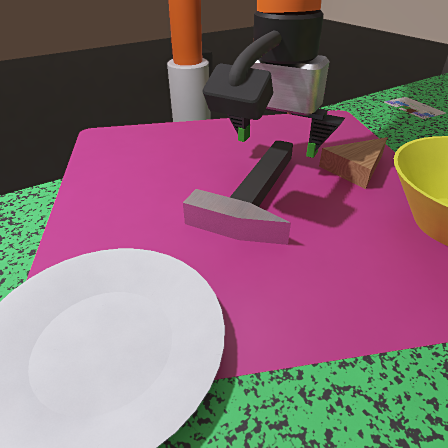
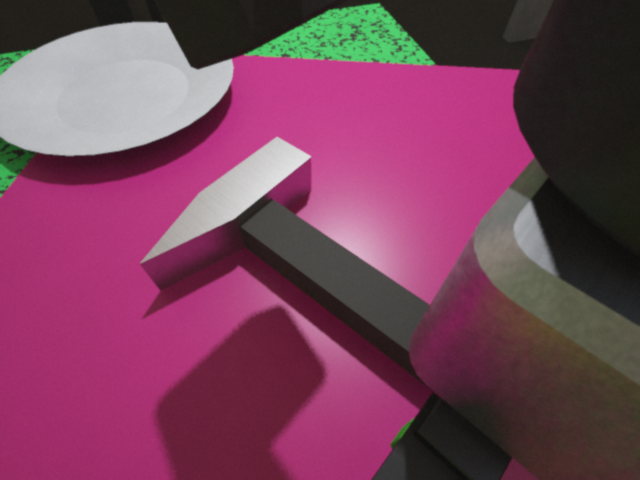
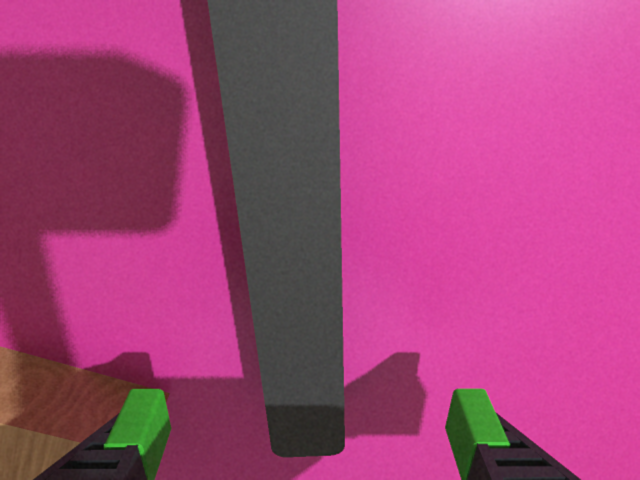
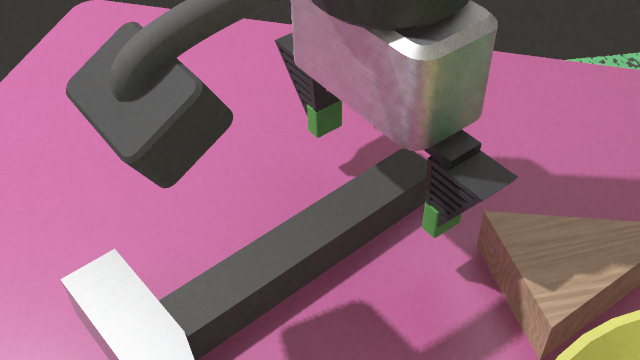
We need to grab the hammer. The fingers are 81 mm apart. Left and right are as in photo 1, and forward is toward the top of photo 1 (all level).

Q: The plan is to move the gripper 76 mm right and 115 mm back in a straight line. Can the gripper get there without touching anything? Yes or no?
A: No
